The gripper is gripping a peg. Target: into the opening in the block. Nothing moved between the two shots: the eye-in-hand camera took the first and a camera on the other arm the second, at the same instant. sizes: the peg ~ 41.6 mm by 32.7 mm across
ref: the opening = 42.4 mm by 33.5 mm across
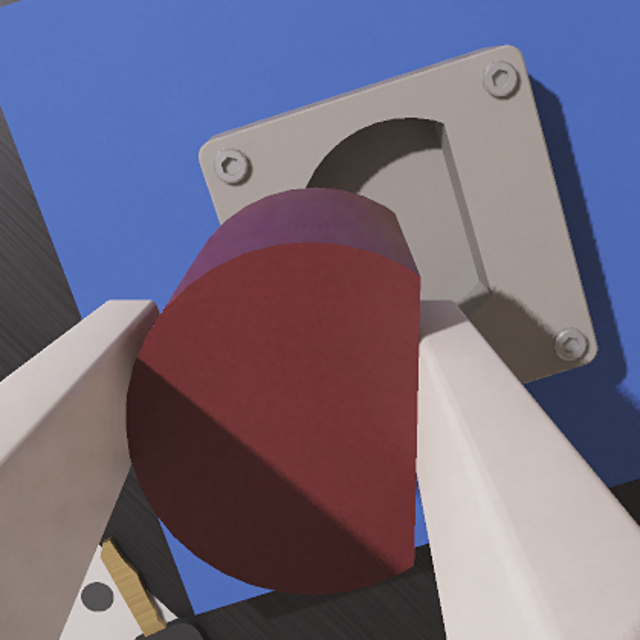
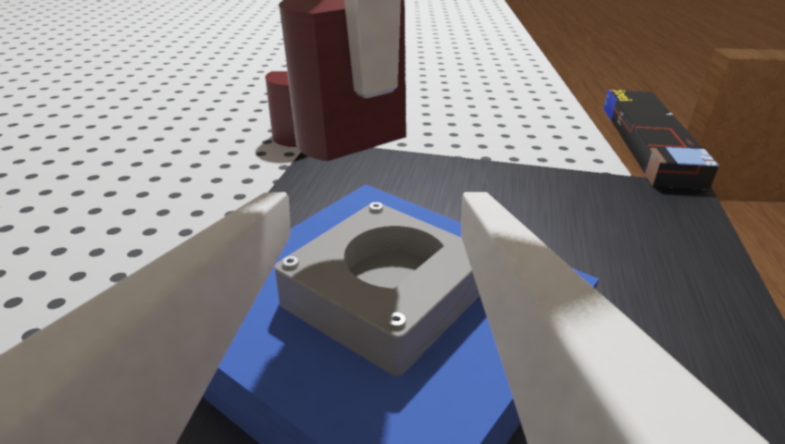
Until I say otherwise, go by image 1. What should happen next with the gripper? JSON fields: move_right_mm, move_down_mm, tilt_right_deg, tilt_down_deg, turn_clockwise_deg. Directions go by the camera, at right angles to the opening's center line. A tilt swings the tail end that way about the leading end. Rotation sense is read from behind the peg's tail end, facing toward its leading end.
{"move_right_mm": 19.1, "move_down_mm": -7.9, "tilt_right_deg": 2, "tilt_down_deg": -1, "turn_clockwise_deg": -17}
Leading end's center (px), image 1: [315, 323]
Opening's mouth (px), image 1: [407, 230]
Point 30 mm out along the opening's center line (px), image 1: [427, 255]
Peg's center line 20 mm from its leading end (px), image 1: [314, 357]
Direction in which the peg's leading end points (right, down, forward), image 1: [0.00, -0.27, 0.96]
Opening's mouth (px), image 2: [395, 254]
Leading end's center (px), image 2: [351, 138]
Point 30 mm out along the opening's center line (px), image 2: [397, 190]
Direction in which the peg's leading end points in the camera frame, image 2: [0.02, 0.85, 0.53]
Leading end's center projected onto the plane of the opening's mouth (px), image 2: [354, 238]
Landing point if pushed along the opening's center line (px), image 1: [308, 271]
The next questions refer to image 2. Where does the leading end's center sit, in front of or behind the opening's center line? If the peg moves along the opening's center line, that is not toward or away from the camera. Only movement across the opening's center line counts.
Behind
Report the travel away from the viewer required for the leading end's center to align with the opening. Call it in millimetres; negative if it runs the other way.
-12
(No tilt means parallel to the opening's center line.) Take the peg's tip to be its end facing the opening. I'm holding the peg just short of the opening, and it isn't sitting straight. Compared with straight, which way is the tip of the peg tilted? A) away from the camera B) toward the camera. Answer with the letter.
B
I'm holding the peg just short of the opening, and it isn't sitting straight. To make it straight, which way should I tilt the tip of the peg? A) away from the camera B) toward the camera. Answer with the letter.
A
